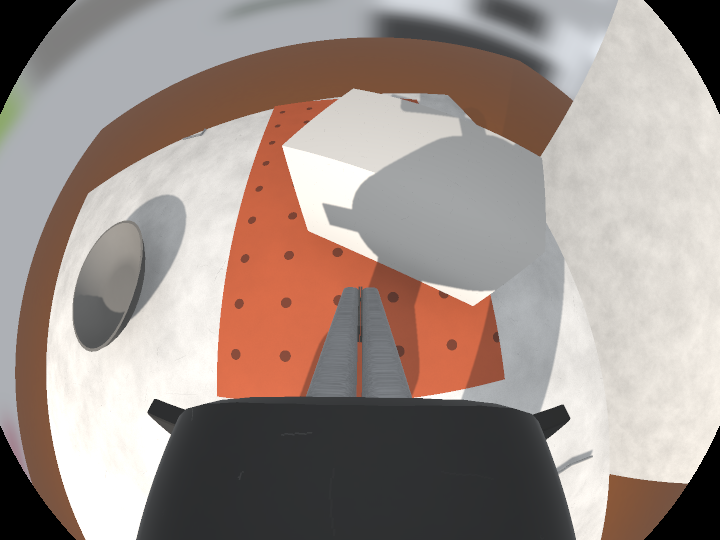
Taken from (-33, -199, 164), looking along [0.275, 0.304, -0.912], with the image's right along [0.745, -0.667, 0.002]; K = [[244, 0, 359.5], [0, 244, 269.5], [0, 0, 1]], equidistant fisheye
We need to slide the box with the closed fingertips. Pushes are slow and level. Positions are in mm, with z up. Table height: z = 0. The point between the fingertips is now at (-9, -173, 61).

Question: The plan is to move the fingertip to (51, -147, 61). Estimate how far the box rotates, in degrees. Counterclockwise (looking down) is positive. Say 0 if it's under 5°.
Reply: 0

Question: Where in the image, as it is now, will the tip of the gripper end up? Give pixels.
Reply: (407, 194)
